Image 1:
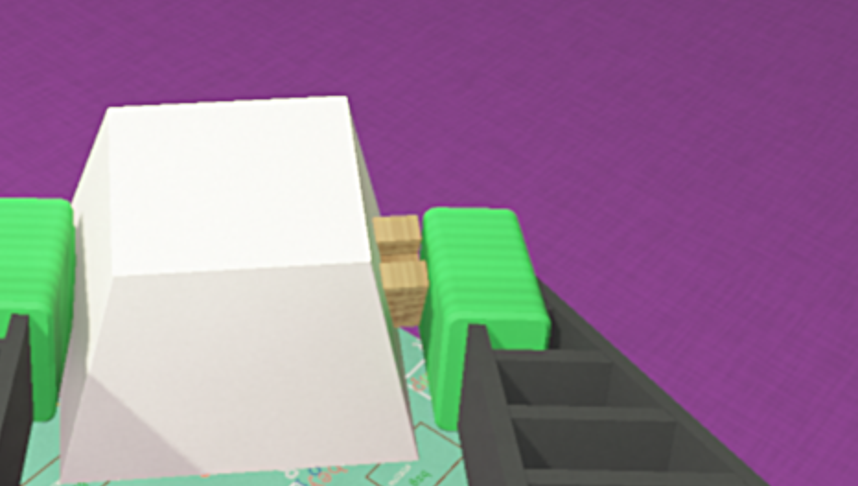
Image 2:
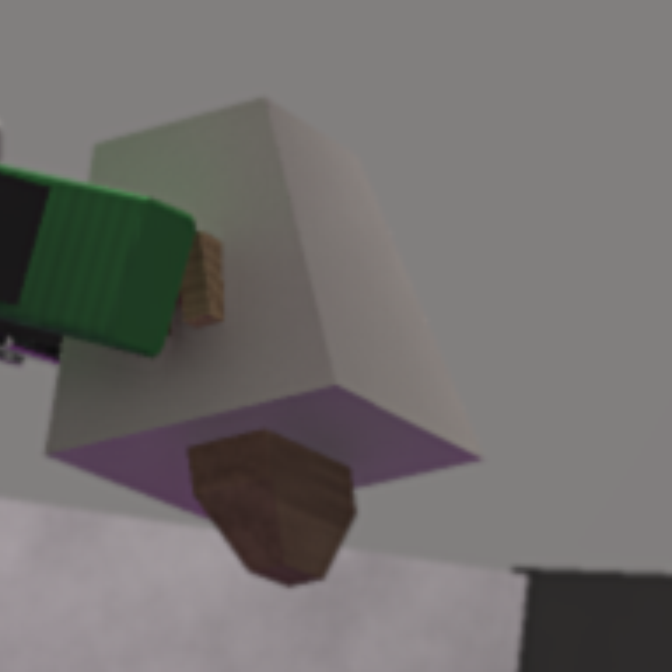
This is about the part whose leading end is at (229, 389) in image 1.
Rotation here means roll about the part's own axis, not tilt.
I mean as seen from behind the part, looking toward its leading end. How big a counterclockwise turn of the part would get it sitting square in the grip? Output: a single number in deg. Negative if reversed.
-5
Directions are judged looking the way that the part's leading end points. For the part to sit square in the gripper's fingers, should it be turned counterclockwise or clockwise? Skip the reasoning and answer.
clockwise
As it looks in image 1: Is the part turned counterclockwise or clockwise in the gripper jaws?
counterclockwise
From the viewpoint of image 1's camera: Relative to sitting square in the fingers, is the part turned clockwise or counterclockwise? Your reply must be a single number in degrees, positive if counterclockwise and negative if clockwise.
+5
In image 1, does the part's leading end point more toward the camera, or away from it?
away
